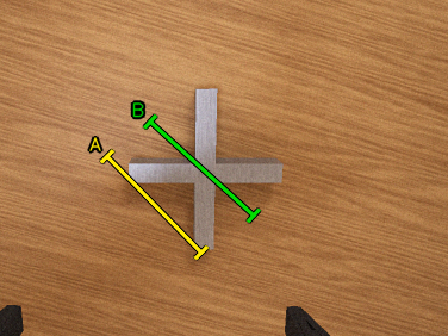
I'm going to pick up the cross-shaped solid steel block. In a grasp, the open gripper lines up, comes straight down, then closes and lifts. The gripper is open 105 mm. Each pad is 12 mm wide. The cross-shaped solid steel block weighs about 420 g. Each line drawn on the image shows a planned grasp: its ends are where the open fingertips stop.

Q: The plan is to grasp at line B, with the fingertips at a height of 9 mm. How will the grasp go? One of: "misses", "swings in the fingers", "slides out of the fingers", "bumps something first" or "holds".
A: holds
